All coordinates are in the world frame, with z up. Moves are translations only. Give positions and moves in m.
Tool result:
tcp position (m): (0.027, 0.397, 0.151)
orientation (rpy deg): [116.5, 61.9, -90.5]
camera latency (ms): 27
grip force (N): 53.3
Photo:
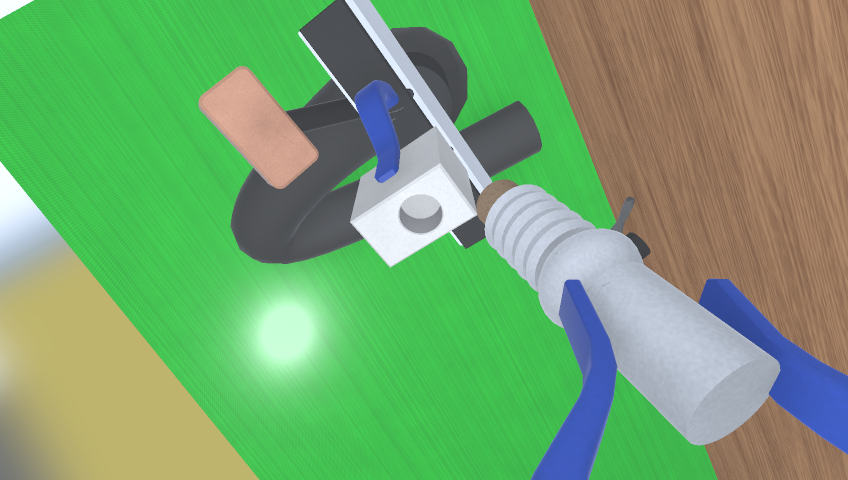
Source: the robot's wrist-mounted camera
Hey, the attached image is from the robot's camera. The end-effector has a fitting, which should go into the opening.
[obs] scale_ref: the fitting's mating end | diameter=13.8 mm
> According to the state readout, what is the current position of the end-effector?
(0.027, 0.397, 0.151)
